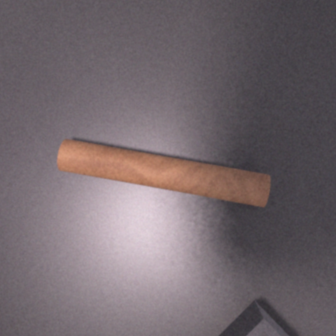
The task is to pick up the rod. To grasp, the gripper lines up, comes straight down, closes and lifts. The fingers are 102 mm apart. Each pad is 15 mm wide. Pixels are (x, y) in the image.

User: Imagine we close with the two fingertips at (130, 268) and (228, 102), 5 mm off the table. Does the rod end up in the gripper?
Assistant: Yes
